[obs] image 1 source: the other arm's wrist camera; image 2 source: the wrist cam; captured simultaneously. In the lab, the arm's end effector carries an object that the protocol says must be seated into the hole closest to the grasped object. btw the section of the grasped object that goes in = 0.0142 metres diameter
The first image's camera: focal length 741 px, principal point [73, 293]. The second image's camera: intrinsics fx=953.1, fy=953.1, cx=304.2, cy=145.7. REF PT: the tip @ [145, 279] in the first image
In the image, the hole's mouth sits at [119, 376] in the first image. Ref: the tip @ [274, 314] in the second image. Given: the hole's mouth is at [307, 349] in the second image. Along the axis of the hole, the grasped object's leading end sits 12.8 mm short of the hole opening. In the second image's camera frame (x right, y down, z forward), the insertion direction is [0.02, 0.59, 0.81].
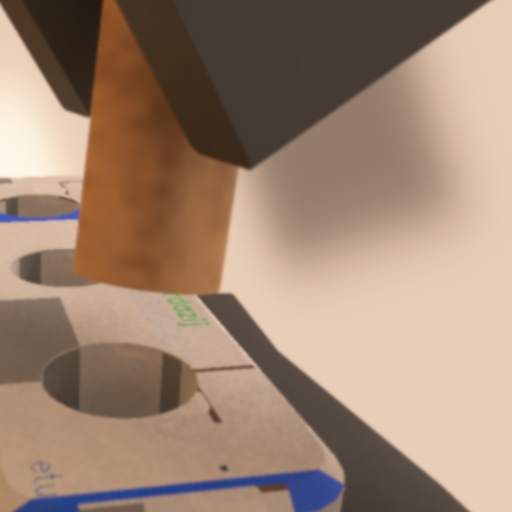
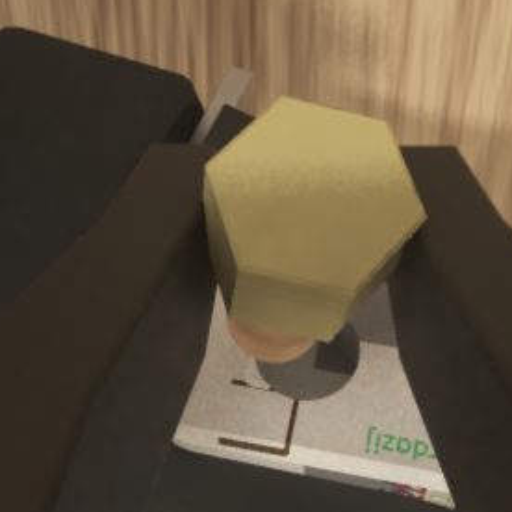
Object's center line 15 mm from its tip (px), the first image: [167, 119]
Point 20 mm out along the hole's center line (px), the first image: [125, 194]
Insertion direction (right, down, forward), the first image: [-0.01, 0.93, 0.38]
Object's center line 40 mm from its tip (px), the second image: [309, 211]
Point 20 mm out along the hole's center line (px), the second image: [304, 289]
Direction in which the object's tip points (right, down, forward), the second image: [-0.13, 0.44, 0.89]
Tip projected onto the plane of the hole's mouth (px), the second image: [278, 351]
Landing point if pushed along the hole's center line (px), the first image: [140, 396]
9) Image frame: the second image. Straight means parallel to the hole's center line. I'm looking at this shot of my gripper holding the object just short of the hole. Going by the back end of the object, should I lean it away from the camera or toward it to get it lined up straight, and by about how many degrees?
Away from the camera, 11°
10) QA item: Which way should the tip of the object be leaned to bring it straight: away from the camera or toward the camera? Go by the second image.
The tip should be leaned 11° toward the camera.
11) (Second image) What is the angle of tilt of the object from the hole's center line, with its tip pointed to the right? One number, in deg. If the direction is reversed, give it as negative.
-8
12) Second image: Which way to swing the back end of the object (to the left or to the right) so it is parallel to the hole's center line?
Left
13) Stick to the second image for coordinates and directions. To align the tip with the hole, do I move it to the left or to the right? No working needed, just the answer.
Right
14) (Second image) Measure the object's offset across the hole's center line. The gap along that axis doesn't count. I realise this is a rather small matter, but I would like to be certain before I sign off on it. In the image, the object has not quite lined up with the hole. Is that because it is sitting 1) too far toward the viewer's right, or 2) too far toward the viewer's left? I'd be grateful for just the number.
2
